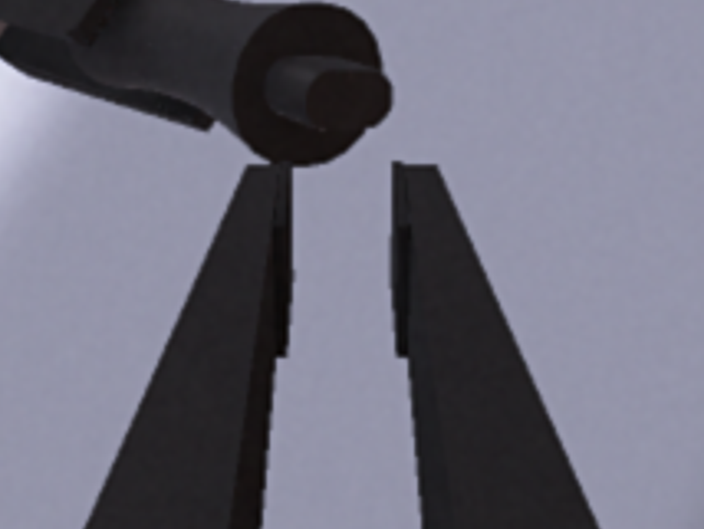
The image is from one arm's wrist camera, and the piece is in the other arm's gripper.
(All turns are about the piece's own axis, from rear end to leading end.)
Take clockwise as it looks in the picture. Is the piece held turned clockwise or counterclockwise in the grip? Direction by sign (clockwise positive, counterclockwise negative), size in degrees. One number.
-30

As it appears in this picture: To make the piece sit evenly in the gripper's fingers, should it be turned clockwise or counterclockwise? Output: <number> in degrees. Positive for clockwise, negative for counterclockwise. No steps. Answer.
30

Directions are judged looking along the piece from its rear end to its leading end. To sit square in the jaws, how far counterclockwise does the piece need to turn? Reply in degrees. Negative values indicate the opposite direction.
30

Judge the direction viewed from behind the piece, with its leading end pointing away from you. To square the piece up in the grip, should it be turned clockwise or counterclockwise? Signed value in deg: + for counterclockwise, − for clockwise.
30
